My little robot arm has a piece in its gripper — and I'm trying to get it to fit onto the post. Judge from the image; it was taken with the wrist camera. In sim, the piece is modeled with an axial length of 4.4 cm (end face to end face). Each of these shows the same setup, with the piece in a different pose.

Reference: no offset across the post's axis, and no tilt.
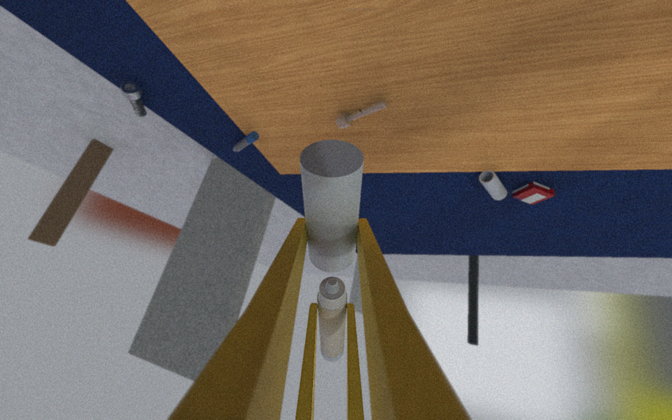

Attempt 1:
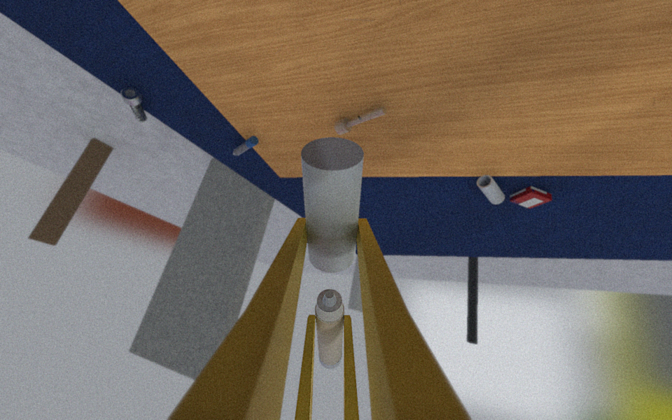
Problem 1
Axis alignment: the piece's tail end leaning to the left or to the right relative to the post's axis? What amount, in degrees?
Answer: 0 degrees
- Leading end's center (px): (331, 254)
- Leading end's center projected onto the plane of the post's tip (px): (332, 290)

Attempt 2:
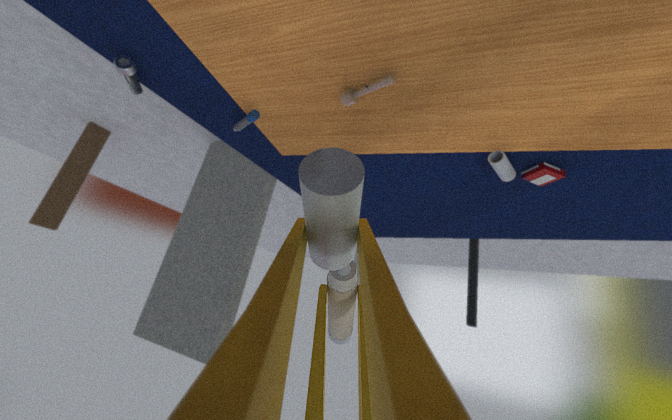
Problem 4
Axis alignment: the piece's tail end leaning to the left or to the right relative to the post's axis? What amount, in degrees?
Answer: 0 degrees
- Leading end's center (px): (332, 249)
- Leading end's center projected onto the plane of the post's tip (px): (332, 260)

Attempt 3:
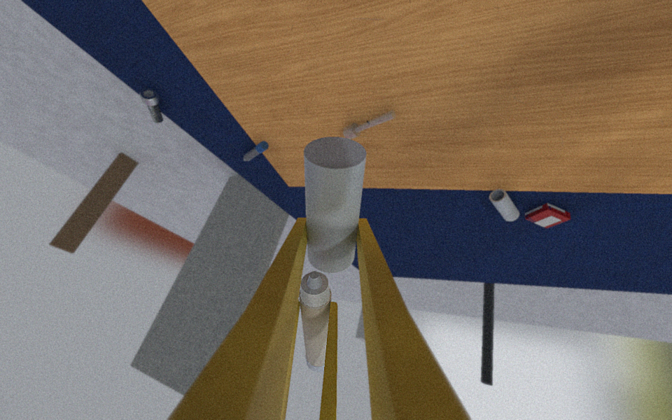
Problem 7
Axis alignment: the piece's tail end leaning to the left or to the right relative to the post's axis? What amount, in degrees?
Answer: 1 degree right
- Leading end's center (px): (331, 254)
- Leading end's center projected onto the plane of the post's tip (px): (330, 273)

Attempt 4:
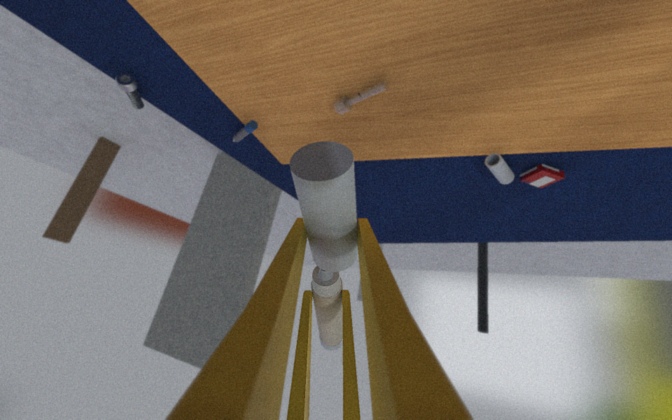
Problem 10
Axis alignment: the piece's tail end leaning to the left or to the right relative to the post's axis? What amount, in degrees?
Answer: 3 degrees left
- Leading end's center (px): (335, 252)
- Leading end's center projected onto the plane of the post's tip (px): (336, 267)

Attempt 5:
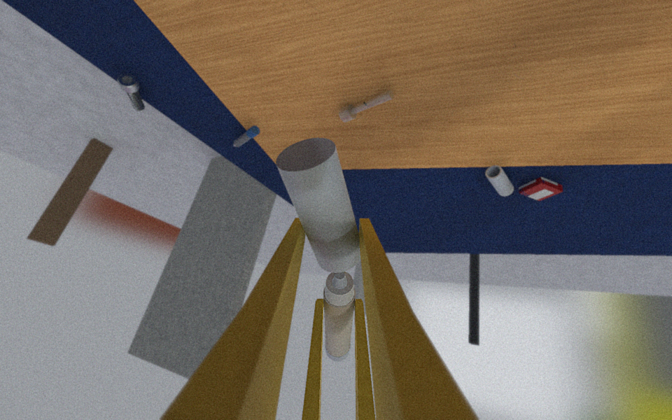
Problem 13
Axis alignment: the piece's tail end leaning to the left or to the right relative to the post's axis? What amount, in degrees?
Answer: 14 degrees left
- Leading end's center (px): (339, 254)
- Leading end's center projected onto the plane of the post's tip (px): (339, 270)

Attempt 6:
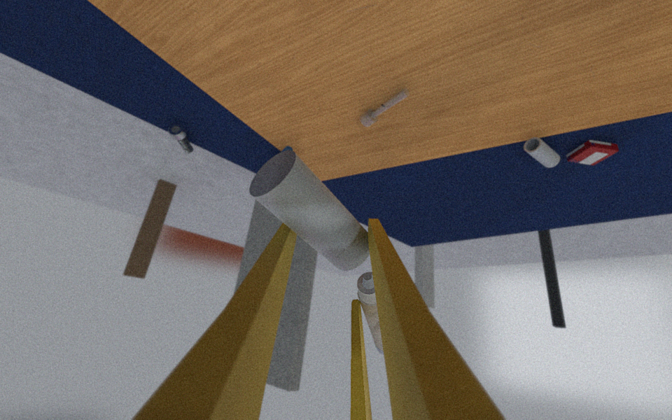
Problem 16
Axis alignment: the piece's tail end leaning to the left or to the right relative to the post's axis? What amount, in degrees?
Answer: 20 degrees left
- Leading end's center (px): (352, 249)
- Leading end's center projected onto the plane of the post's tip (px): (363, 285)

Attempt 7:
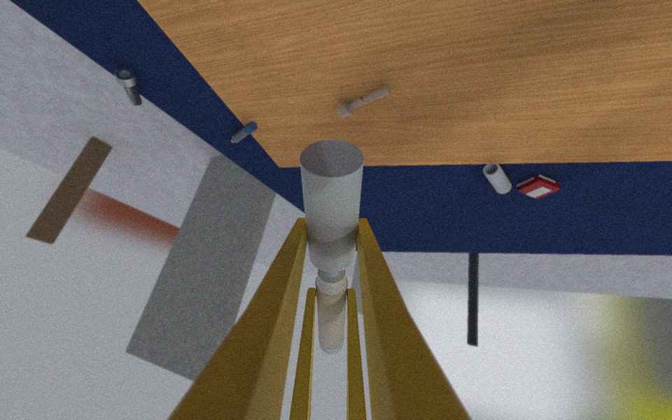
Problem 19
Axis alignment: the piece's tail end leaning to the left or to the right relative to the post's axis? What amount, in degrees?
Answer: 0 degrees
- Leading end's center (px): (332, 252)
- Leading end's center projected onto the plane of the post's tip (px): (332, 262)
